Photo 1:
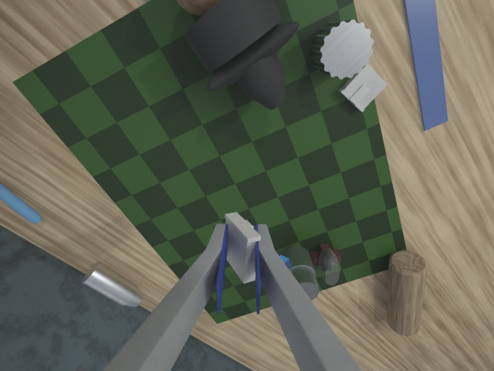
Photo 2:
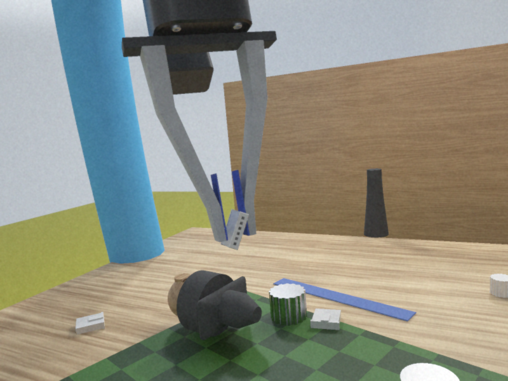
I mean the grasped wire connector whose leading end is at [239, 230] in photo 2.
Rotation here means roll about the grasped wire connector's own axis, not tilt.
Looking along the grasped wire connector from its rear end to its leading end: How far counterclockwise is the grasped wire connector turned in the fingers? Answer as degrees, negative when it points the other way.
28

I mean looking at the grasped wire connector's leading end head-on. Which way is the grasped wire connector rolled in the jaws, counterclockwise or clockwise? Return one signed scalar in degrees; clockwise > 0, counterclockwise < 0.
28

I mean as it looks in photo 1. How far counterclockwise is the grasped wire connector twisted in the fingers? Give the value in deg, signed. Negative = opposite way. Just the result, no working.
28

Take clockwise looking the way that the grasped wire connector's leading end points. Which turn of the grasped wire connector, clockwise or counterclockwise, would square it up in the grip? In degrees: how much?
28° clockwise
